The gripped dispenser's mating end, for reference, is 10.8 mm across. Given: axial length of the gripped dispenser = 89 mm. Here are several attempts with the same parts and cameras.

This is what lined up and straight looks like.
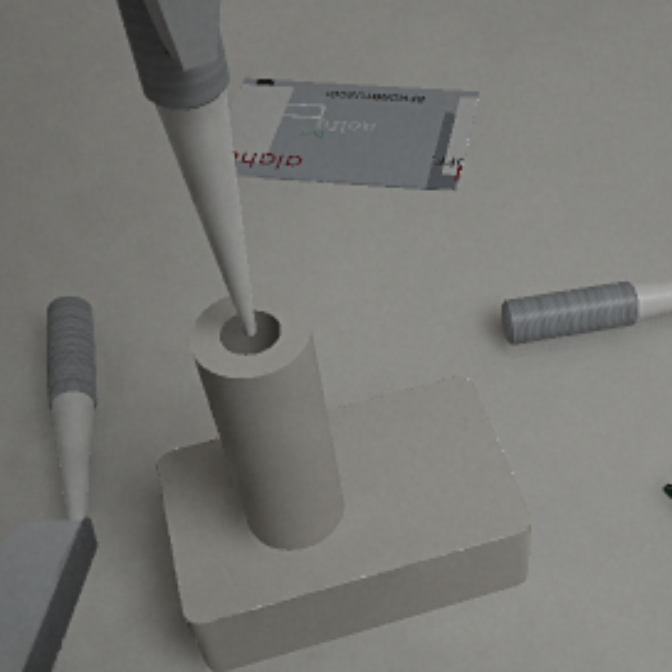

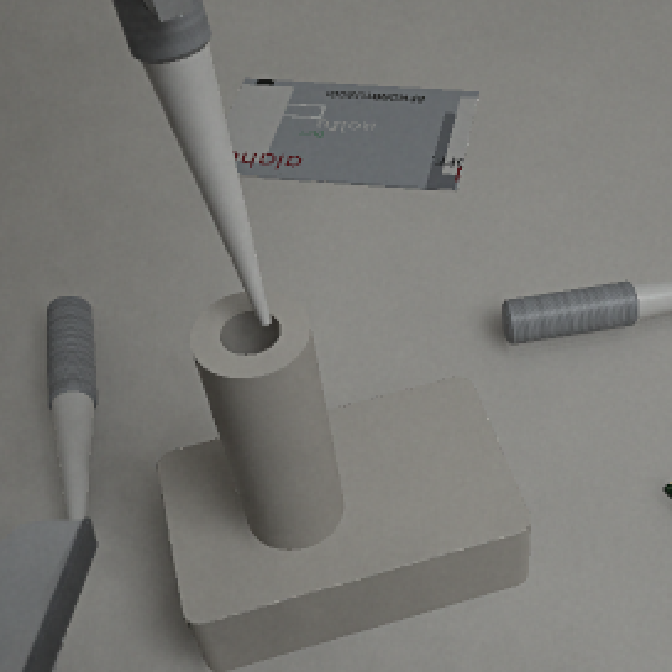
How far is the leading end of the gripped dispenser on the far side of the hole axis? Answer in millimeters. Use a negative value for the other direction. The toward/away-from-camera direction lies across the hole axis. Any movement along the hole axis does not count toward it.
+1.3
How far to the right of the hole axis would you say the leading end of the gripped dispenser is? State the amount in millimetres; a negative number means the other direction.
+3.1
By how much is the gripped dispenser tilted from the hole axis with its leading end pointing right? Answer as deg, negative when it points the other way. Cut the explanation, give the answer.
+4
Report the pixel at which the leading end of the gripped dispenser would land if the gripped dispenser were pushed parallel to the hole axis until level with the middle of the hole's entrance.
[265, 323]
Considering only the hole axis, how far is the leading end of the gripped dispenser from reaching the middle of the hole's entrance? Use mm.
0.4 mm

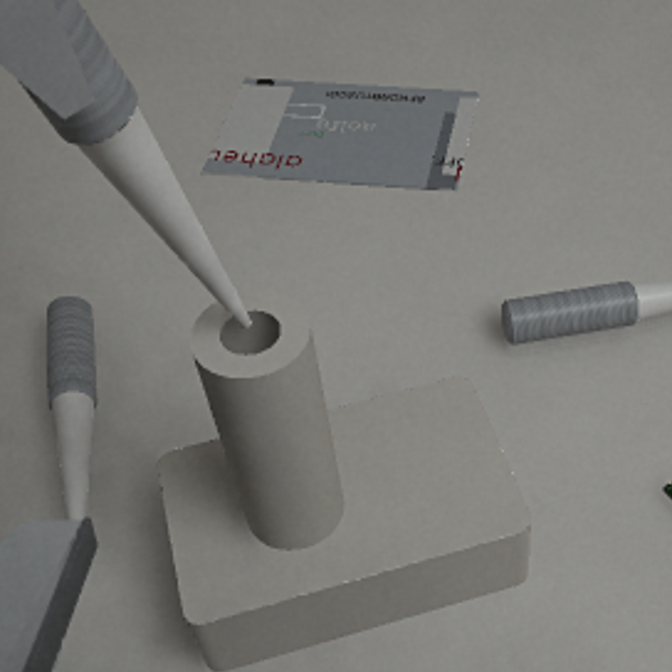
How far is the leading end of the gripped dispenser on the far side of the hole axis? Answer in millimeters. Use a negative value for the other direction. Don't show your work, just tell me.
+1.6
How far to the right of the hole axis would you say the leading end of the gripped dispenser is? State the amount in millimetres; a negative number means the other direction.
-0.4
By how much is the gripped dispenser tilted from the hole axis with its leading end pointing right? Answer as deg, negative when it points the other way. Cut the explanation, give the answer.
+14
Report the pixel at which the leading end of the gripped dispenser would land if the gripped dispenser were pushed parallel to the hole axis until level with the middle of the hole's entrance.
[246, 326]
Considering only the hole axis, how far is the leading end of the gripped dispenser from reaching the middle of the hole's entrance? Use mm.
0.9 mm

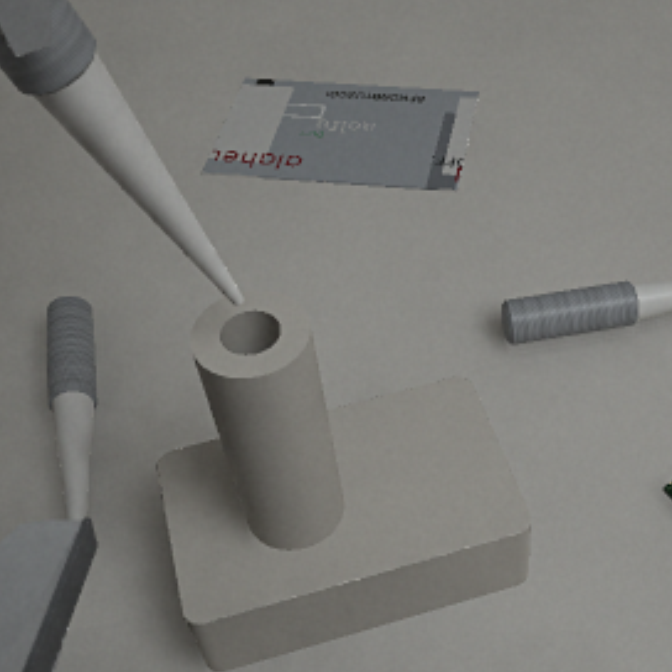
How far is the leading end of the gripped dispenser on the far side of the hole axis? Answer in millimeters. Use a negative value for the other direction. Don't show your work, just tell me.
-1.7
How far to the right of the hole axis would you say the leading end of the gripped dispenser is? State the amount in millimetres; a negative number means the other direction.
-0.7
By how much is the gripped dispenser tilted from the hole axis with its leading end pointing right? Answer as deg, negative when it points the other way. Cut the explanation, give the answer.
+17
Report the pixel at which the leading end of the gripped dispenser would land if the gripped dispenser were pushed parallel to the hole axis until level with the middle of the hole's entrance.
[248, 339]
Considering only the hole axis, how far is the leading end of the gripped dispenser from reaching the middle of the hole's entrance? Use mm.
10.0 mm

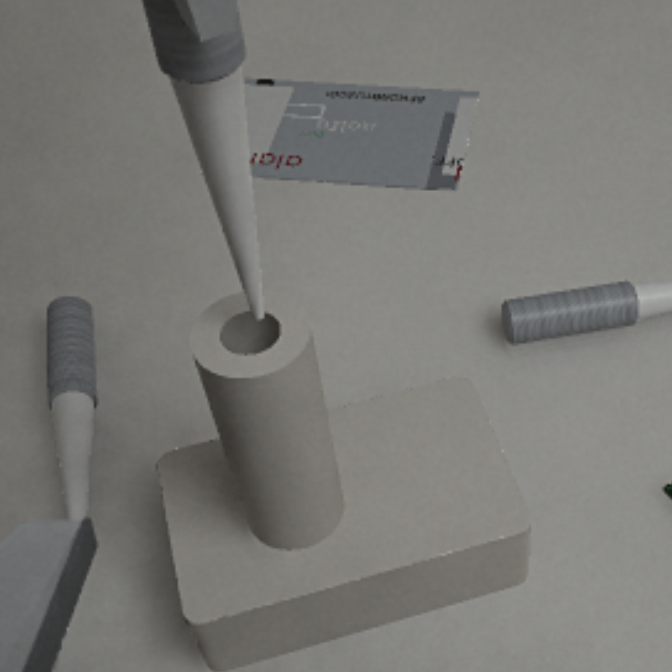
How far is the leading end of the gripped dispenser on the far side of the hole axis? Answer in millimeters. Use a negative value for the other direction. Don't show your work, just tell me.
+0.6
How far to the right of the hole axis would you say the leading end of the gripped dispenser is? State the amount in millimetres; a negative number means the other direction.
+2.1
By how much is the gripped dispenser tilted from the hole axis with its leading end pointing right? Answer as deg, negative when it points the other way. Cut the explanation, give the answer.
-1
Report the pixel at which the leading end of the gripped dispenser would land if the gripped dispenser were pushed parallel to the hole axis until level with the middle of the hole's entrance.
[261, 327]
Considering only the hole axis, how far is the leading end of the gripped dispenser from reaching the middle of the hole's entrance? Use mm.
3.1 mm

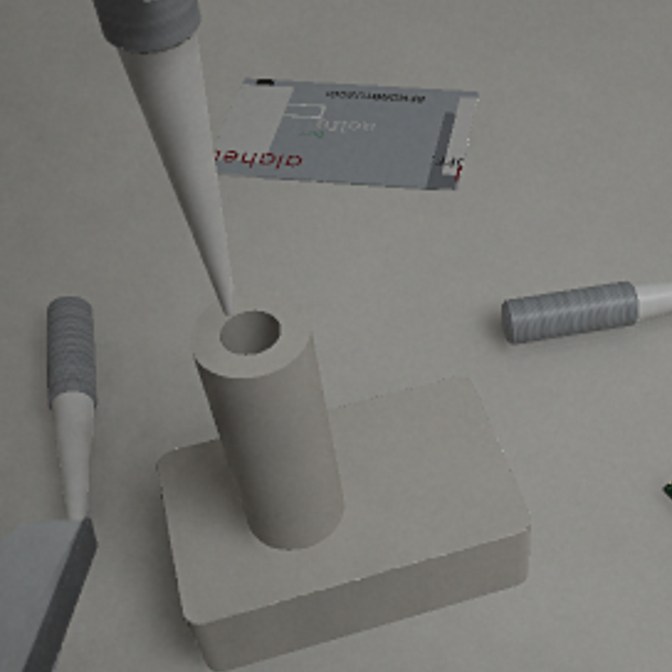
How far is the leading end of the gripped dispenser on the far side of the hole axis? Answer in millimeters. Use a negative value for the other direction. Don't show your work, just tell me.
-9.1
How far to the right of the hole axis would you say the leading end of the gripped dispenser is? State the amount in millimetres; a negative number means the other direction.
-2.5
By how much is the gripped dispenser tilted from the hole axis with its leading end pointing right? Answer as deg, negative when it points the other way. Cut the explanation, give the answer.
0
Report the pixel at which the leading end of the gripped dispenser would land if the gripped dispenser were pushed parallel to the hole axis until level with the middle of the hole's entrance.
[246, 370]
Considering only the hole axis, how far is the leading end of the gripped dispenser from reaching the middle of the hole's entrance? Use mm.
15.1 mm

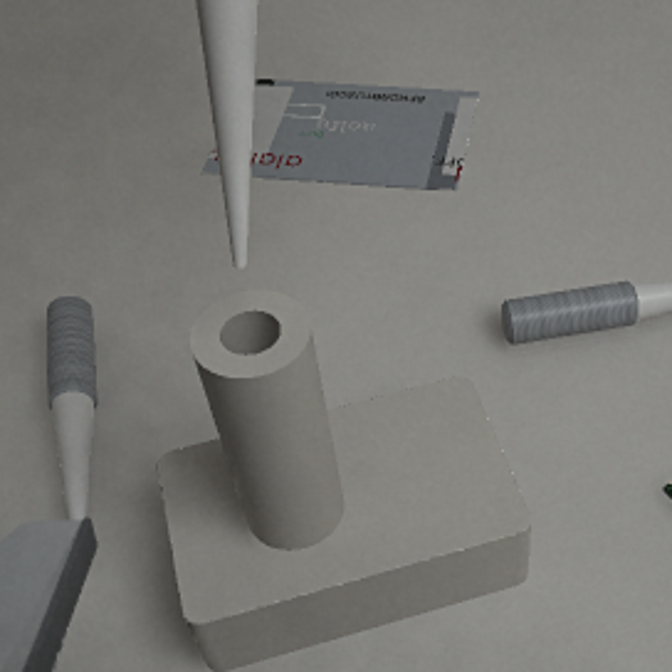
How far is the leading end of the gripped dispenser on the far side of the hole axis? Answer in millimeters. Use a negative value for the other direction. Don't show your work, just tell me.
-3.5
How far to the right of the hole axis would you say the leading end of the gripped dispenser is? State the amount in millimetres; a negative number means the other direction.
+1.0
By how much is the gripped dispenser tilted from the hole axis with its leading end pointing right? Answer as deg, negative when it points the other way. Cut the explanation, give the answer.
-11
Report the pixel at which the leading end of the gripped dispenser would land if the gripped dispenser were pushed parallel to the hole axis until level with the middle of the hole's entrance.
[259, 344]
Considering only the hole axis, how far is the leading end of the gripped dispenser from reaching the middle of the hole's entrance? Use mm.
19.5 mm

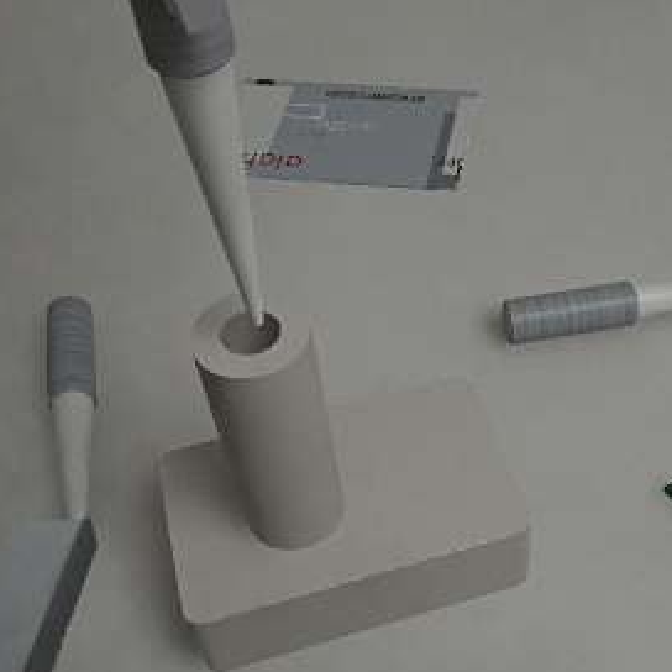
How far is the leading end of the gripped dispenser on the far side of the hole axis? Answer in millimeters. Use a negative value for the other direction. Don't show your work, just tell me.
-3.6
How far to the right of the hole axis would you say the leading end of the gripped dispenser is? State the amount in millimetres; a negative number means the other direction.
+1.7
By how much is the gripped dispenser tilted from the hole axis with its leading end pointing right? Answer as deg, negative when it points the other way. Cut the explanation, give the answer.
0
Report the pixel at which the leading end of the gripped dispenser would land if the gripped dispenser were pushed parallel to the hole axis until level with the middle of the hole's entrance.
[262, 344]
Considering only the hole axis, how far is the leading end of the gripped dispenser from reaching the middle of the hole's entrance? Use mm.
5.9 mm
